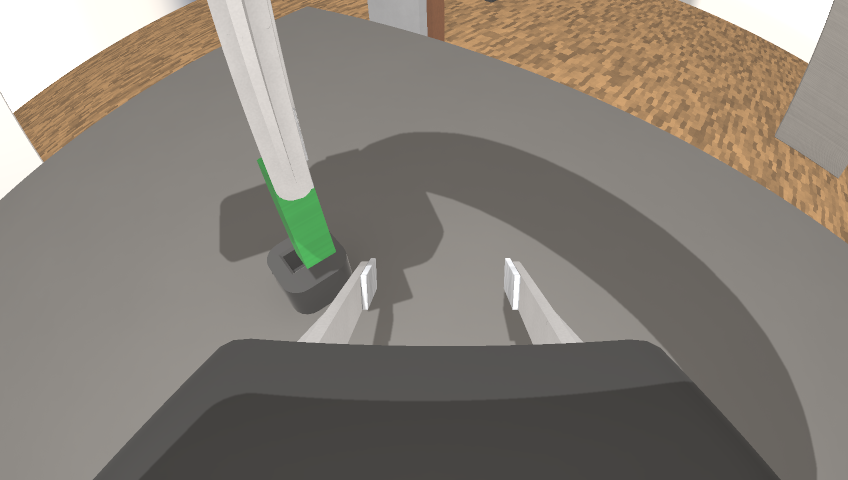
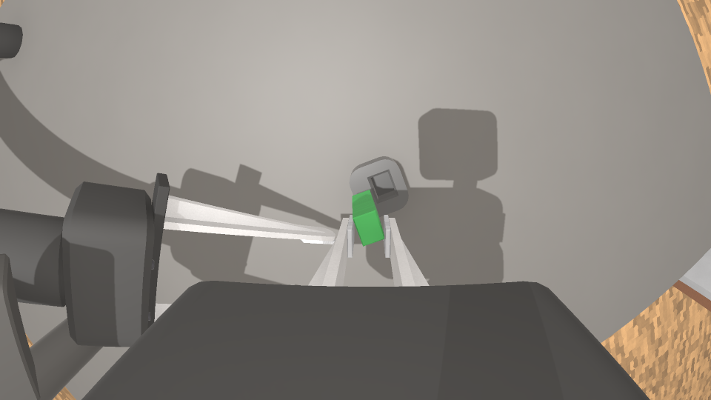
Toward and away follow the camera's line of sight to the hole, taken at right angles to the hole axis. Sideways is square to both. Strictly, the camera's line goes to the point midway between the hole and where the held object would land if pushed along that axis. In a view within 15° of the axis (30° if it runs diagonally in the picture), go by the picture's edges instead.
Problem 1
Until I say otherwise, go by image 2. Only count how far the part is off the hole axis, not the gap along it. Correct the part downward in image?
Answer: No
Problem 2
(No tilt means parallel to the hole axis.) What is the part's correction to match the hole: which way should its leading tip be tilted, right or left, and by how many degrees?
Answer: Right, 3 degrees
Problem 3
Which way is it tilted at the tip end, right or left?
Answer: left
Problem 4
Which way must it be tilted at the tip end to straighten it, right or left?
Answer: right
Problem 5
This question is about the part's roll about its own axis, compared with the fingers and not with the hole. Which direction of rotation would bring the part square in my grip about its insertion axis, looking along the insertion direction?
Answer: Clockwise
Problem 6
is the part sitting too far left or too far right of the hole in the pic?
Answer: too far left
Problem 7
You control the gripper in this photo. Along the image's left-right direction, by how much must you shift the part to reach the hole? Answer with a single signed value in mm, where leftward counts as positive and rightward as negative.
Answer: -13 mm
